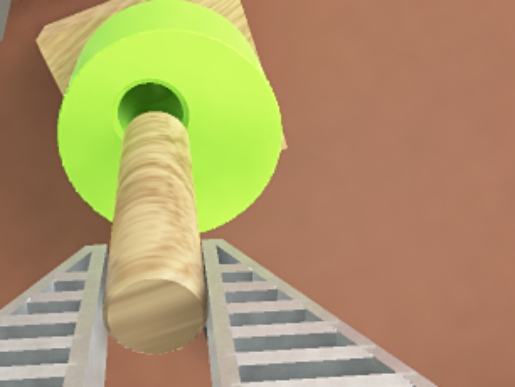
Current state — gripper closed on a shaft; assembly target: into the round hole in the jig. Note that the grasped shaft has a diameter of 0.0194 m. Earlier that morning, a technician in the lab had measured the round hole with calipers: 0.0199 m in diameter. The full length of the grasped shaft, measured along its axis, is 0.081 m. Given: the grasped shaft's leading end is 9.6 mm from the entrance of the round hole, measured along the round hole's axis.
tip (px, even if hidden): (155, 141)
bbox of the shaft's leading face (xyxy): [125, 113, 185, 168]
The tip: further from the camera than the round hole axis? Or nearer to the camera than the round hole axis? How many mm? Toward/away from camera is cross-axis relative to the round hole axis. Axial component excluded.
further, 4.1 mm
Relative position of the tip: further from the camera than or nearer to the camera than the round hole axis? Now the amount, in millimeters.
further, 4.1 mm
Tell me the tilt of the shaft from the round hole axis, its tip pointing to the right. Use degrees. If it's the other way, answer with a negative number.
0
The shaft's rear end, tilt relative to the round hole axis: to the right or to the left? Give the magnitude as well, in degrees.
0 deg
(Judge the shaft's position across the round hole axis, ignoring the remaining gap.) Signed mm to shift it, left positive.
1.6 mm
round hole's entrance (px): (150, 116)
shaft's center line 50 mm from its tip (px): (155, 229)
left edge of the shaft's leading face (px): (125, 141)
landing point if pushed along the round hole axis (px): (155, 129)
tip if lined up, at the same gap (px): (150, 128)
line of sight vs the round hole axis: 21 deg
